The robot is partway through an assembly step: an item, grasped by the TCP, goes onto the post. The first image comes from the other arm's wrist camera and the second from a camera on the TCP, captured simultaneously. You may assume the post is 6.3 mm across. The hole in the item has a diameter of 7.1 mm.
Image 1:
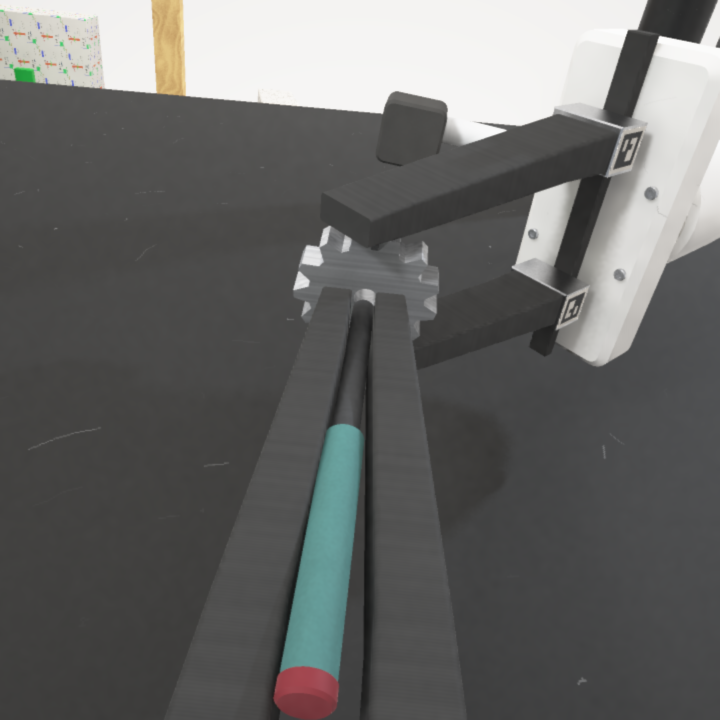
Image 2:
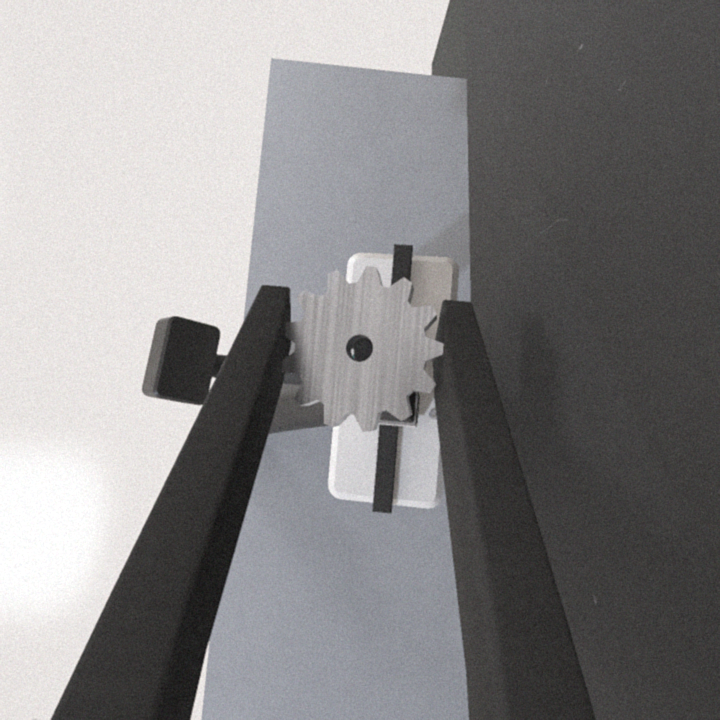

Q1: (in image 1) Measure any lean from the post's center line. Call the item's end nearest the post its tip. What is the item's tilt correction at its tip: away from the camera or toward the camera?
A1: The tip needs 8.6° toward the camera.
